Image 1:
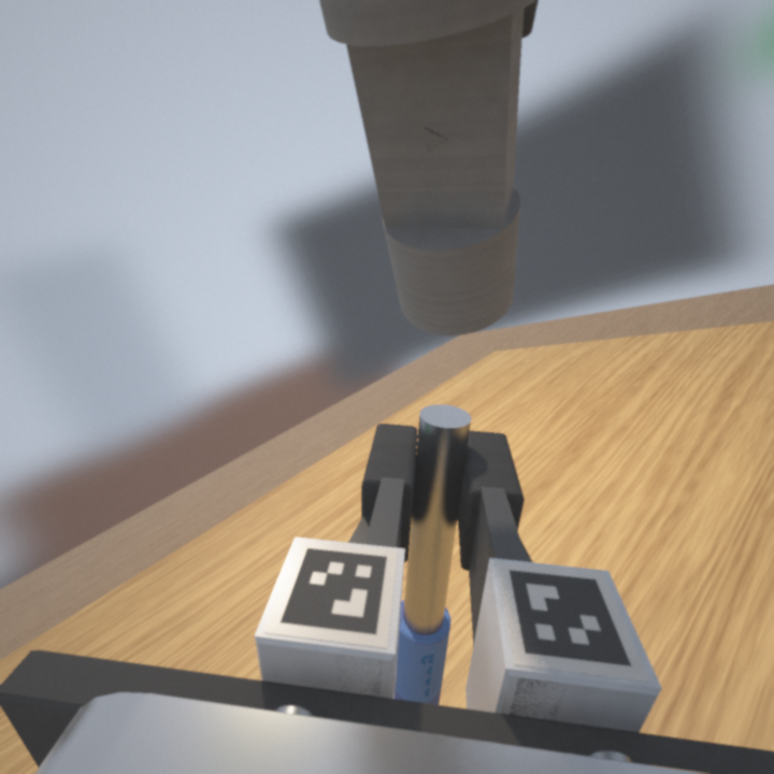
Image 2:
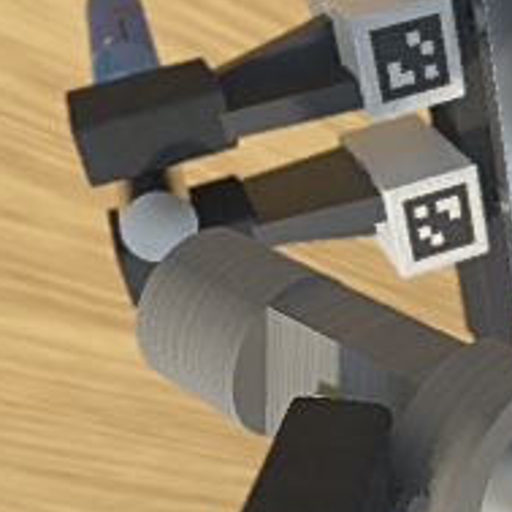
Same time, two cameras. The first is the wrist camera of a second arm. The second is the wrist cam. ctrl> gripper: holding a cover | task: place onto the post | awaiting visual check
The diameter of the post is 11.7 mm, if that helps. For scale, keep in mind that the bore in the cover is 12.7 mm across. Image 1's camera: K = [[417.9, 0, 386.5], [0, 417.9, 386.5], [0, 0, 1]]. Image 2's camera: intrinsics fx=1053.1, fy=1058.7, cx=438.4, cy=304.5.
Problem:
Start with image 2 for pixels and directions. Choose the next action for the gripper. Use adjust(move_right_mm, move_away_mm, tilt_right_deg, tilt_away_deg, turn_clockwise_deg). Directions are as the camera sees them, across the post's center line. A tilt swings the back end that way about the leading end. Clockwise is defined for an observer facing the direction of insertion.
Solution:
adjust(-3.3, -0.6, -32, -9, 0)
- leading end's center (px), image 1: x=455, y=295
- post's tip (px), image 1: x=445, y=415
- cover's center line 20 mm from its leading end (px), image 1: x=448, y=199
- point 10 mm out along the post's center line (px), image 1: x=449, y=374
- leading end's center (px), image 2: x=201, y=303
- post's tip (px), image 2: x=159, y=227
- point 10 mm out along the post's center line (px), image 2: x=164, y=252
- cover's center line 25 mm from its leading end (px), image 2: x=334, y=376
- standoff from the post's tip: 28 mm
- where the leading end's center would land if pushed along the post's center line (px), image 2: x=181, y=226
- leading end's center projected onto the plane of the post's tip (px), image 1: x=441, y=421
